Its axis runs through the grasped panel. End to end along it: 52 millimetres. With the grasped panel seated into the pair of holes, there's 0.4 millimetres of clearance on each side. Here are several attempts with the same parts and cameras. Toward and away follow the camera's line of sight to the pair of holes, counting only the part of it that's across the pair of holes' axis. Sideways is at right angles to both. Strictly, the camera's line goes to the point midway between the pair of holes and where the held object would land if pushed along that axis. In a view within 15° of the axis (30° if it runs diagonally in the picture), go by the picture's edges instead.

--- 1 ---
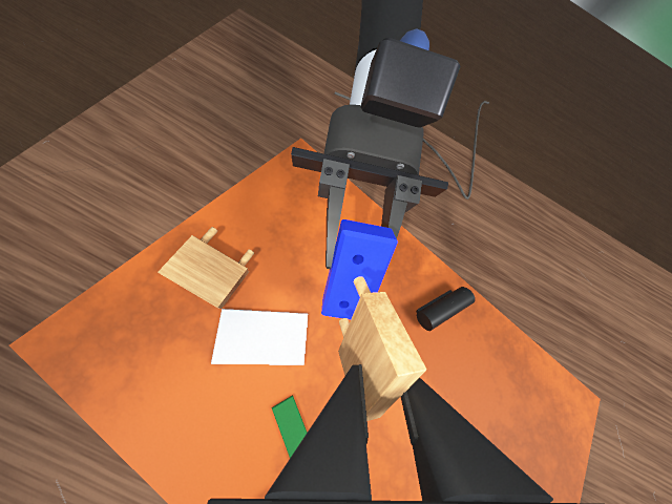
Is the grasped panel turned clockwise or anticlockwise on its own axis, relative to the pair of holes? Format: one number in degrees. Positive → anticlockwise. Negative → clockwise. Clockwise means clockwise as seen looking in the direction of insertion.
+1
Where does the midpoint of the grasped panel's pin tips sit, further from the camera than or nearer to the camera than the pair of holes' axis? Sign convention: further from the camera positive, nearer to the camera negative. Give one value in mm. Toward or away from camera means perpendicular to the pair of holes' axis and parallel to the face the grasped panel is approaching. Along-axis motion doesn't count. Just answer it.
+2.8
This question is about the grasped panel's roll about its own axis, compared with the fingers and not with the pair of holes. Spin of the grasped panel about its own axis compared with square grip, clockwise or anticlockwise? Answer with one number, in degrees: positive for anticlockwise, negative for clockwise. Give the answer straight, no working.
-12
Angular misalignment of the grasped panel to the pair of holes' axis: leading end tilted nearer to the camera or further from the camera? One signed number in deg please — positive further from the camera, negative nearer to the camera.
-11
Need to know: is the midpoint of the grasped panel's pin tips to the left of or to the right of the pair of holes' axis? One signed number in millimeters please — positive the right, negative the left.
-1.0
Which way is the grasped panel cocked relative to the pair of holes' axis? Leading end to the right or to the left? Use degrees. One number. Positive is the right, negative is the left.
-14
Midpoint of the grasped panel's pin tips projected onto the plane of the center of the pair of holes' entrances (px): (349, 287)
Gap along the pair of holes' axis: 13.1 mm

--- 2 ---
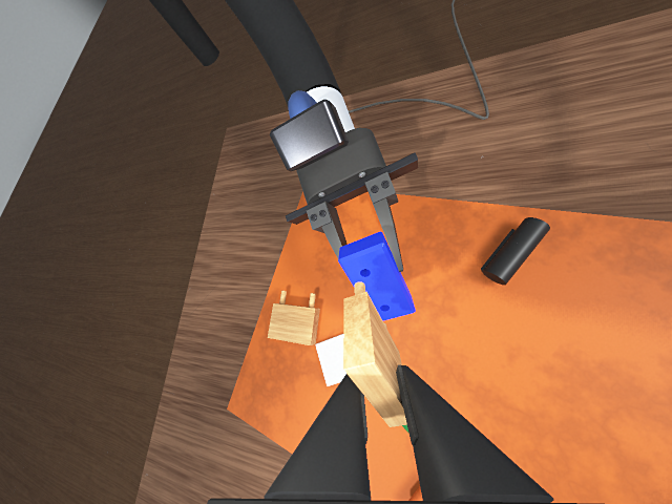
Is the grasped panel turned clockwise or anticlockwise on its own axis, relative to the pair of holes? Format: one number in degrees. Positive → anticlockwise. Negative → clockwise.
-2
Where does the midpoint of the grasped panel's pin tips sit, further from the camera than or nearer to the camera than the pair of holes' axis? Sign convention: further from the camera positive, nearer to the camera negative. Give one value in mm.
-10.2
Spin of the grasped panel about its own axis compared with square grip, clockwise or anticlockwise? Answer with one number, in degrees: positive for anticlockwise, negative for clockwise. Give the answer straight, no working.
+26
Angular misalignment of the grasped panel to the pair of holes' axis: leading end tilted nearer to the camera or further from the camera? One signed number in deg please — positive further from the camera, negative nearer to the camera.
+1
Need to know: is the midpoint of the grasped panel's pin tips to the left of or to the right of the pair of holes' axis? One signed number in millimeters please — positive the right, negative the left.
-3.6
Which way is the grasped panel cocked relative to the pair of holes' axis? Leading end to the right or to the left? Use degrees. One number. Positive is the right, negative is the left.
-2
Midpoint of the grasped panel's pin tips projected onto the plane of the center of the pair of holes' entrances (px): (369, 280)
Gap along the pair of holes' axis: 23.4 mm

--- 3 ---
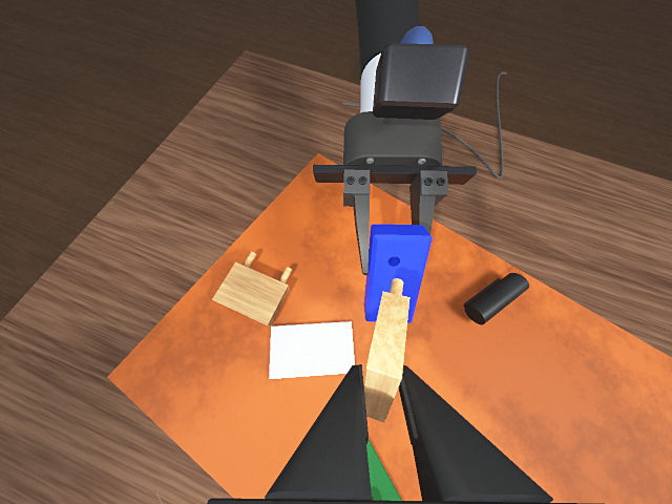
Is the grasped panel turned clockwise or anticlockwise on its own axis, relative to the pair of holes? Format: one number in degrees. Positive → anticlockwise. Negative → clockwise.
0
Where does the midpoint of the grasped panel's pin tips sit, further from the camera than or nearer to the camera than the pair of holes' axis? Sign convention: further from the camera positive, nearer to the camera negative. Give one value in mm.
+2.5
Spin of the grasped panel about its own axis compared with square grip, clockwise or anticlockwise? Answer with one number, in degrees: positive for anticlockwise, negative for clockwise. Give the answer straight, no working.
+2
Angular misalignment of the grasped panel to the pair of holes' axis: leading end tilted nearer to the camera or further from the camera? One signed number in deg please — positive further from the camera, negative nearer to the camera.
-5
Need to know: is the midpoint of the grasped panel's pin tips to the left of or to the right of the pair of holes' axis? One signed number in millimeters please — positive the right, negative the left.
-0.8
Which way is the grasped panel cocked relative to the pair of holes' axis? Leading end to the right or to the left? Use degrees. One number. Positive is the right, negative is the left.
+18
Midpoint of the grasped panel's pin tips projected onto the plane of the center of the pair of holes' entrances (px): (389, 289)
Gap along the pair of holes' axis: 12.4 mm

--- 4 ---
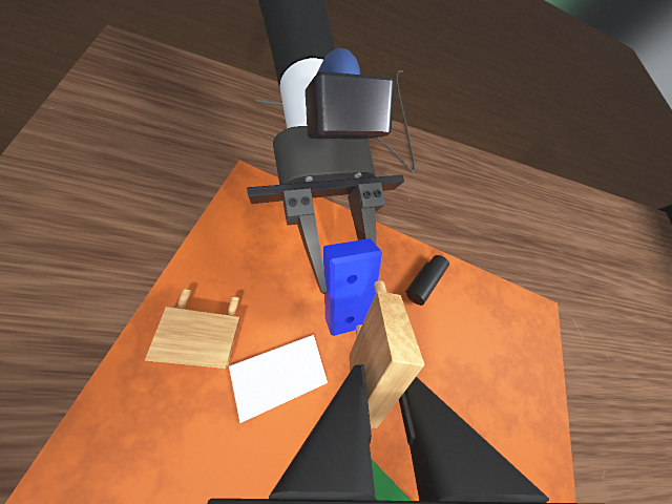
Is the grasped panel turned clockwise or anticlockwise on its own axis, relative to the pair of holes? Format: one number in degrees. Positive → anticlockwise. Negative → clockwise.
-13
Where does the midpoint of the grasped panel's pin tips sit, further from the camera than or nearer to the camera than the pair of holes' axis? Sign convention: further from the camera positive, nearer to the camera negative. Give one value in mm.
-1.4
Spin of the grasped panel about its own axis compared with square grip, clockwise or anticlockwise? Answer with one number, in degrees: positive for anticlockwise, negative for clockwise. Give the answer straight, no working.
-13
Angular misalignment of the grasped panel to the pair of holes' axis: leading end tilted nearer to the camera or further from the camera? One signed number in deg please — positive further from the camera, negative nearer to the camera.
+9
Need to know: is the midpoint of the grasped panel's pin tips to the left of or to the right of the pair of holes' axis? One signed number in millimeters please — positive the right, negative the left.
+8.3
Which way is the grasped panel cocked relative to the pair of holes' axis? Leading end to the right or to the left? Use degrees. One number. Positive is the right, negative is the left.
+16
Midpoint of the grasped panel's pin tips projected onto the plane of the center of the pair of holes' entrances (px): (361, 293)
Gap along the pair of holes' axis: 12.1 mm

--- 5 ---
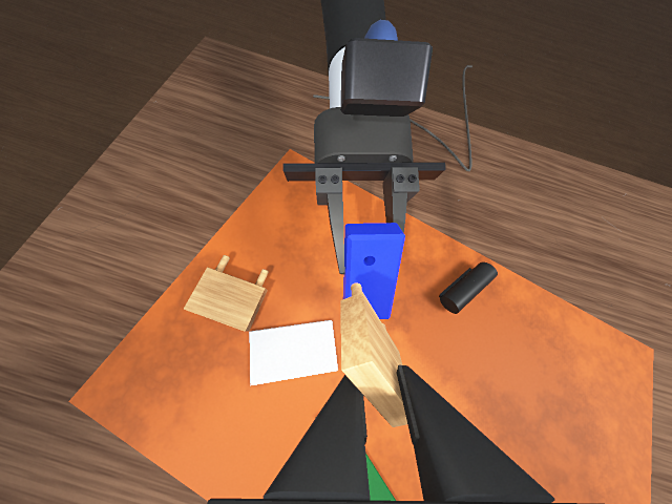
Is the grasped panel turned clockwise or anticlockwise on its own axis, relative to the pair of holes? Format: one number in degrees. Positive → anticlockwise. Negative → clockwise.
+28
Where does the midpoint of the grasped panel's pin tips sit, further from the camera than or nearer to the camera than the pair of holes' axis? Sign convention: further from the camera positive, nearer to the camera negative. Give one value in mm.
+7.8
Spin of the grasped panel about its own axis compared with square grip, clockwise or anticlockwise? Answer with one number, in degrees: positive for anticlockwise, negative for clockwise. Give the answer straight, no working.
+28
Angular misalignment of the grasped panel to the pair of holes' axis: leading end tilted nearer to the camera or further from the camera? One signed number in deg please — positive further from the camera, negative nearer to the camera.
+1
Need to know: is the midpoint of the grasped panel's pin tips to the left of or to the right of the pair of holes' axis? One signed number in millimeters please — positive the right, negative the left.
-2.1
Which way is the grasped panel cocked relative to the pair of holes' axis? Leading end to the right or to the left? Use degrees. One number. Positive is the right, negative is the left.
+3
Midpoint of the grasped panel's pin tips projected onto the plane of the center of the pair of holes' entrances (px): (366, 294)
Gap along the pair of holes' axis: 10.9 mm

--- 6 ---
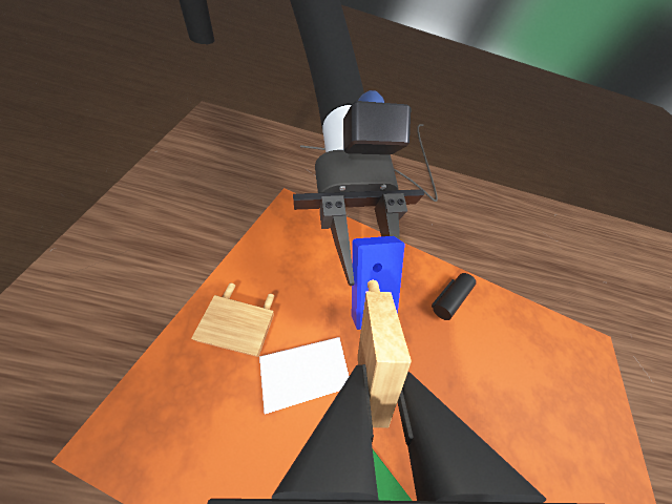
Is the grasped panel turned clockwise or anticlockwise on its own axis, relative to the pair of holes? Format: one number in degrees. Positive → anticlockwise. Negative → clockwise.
-2
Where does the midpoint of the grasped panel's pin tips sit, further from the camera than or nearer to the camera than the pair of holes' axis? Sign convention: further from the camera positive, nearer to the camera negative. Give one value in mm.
-9.1
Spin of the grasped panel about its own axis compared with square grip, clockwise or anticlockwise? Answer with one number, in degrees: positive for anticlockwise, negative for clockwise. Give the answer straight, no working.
-2
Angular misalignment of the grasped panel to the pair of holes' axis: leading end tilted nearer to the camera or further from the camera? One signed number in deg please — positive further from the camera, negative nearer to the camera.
-4
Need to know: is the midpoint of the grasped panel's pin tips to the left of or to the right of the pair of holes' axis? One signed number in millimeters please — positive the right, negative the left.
-9.4
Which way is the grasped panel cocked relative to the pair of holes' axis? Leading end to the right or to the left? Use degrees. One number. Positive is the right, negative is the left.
+15
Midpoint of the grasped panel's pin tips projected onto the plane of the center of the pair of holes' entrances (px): (358, 289)
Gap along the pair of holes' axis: 21.8 mm

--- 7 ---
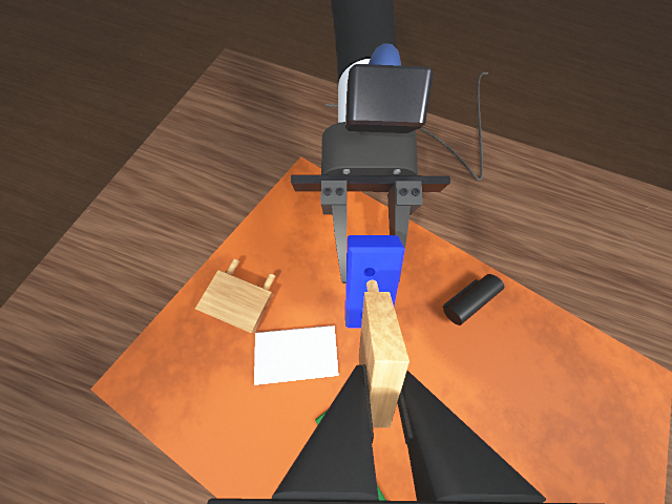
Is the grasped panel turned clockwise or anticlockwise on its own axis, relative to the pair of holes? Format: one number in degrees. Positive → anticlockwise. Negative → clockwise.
0
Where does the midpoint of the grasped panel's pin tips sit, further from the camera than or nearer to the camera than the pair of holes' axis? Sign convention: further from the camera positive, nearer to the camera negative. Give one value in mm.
0.0
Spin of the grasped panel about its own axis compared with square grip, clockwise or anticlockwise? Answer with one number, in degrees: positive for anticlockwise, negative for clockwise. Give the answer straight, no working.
0
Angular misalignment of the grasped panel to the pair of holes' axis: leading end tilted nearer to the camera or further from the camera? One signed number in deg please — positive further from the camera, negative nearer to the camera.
0
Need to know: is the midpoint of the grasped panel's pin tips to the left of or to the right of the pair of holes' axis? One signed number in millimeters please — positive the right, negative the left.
0.0
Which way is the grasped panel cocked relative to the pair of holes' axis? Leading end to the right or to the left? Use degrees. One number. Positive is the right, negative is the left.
0
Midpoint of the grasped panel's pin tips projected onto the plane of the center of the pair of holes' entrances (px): (367, 295)
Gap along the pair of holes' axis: 10.7 mm

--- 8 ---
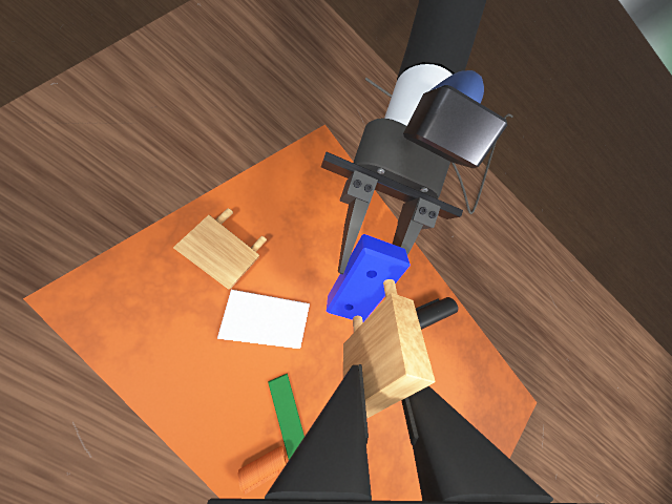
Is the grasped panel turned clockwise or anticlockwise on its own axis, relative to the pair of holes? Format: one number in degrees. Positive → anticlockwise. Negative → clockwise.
-3
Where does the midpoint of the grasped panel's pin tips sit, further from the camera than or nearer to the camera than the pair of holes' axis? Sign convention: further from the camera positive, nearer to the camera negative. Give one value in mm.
-11.7
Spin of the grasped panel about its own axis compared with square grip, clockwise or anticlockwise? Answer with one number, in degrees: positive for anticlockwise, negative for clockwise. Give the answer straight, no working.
-24
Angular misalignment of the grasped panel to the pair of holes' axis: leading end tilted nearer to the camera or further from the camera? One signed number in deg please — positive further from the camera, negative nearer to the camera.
-1
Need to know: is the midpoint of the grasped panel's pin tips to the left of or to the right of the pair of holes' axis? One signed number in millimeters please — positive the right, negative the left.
+7.5
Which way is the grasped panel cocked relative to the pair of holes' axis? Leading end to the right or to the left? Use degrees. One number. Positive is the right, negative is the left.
0
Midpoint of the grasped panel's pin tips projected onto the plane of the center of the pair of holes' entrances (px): (369, 279)
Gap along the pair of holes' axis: 18.5 mm
